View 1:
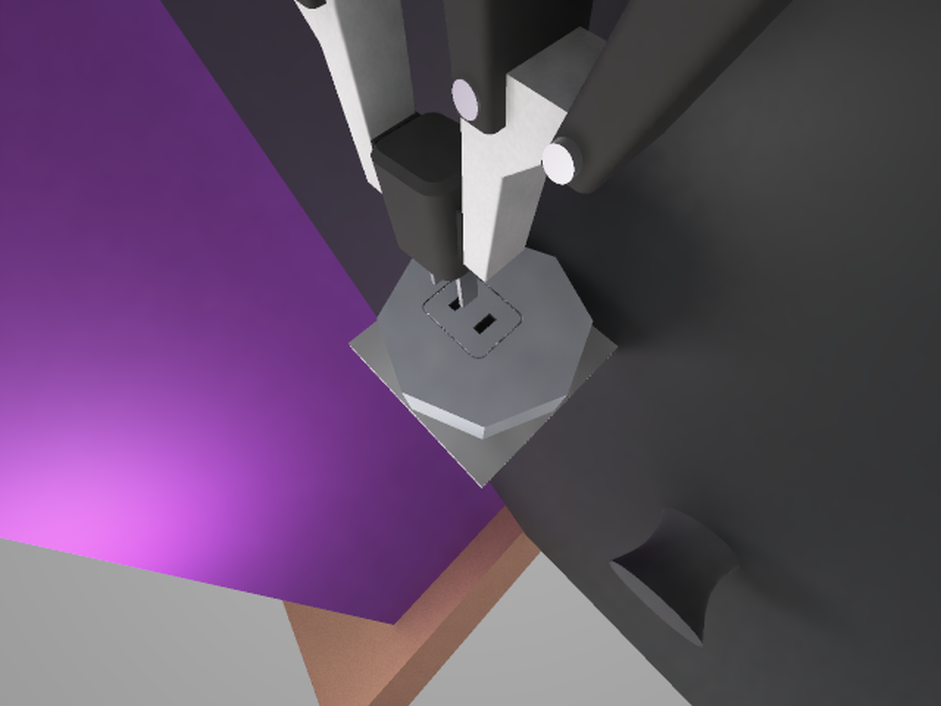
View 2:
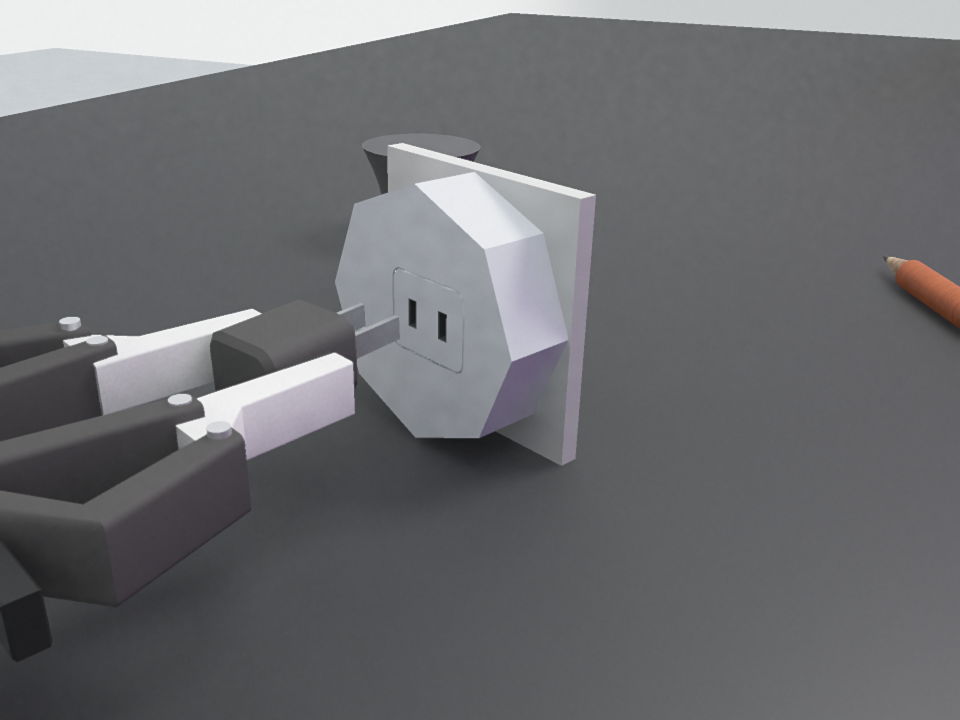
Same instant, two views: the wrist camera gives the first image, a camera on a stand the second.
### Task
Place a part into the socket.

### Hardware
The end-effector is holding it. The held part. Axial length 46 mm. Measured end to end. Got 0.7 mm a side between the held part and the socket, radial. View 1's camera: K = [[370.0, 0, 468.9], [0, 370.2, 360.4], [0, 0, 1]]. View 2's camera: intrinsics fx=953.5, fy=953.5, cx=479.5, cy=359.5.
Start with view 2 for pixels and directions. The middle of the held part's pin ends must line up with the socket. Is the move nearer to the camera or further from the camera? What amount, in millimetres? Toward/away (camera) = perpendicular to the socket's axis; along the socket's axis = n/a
further, 4.5 mm
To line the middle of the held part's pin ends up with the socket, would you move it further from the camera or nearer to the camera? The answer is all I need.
further
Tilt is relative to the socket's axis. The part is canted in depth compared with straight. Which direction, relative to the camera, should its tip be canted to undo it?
Toward the camera
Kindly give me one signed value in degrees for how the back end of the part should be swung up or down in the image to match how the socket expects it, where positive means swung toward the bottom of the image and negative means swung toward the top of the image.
-5°
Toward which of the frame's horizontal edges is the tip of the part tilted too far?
Toward the top edge
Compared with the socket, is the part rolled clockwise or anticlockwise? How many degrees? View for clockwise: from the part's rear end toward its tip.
0°
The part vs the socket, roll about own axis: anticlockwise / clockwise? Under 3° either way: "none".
none
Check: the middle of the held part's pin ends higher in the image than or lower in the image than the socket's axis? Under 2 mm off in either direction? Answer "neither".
higher
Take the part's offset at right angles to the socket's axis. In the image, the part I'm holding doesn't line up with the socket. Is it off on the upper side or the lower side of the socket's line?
upper
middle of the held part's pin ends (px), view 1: [455, 290]
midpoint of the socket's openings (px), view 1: [472, 312]
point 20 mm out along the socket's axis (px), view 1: [472, 280]
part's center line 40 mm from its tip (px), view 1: [436, 171]
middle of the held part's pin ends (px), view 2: [380, 320]
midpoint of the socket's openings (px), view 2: [427, 320]
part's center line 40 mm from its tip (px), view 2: [259, 373]
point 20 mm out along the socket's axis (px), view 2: [369, 338]
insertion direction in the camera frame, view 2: [0.73, -0.27, 0.63]
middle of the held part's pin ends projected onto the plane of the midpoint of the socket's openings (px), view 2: [432, 304]
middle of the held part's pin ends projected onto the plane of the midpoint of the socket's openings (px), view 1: [457, 317]
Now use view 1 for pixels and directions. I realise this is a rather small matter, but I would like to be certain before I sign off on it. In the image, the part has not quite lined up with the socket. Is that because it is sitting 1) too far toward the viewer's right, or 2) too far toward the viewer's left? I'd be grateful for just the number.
2
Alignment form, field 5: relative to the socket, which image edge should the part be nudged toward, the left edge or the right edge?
Right edge
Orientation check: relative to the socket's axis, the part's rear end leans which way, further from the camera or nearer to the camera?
further
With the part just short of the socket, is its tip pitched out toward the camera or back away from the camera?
Out toward the camera
